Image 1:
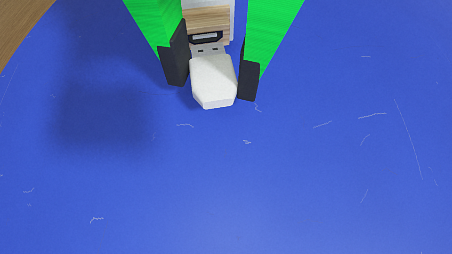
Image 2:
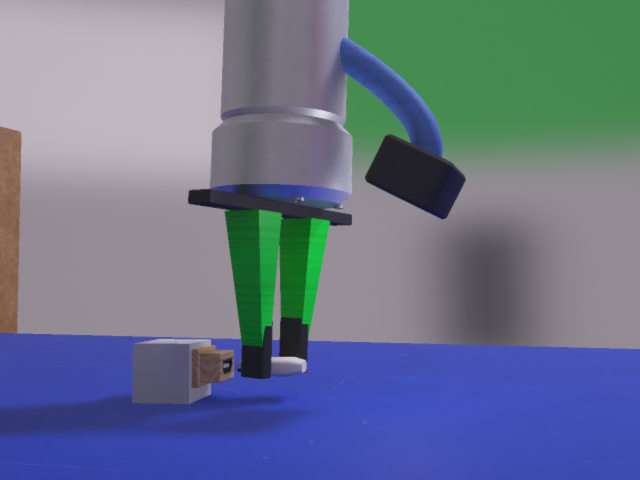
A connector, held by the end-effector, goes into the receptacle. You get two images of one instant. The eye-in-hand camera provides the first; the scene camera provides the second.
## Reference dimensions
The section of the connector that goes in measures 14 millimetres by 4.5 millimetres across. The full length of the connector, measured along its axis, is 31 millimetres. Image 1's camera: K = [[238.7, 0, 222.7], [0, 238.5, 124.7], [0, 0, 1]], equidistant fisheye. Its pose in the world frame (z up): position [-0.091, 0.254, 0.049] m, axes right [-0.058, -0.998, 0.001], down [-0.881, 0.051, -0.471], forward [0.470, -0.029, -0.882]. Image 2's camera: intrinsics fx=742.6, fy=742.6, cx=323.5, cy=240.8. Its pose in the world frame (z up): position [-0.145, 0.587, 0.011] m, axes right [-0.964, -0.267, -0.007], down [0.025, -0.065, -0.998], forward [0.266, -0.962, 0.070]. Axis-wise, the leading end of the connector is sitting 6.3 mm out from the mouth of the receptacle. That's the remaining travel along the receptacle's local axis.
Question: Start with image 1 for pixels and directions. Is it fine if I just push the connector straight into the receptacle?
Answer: Yes. It's lined up and straight, so push it straight in.
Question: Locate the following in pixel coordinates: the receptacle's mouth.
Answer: [205, 37]
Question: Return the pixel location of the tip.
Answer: [206, 47]
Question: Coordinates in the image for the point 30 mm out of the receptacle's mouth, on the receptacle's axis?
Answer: [215, 89]
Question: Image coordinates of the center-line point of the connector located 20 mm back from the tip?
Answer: [213, 81]
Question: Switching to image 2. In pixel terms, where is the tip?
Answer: [240, 366]
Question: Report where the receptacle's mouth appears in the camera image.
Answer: [227, 365]
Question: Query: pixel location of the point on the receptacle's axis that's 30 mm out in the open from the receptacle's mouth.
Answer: [289, 366]
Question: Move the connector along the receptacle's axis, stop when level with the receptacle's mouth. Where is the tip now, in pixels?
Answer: [227, 365]
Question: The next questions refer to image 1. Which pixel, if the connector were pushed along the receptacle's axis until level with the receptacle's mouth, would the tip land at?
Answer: [205, 37]
